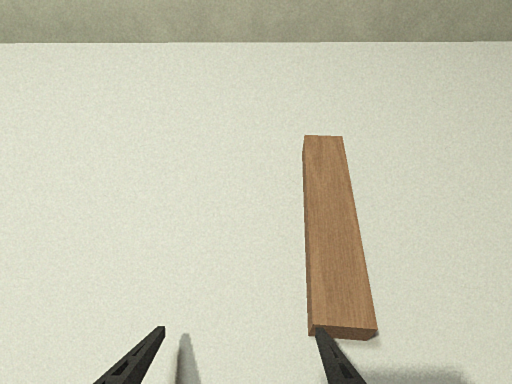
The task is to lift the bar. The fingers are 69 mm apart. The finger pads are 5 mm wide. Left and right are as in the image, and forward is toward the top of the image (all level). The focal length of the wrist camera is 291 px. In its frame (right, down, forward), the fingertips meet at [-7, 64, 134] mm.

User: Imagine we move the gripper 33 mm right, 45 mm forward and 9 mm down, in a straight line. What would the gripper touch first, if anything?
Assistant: The bar
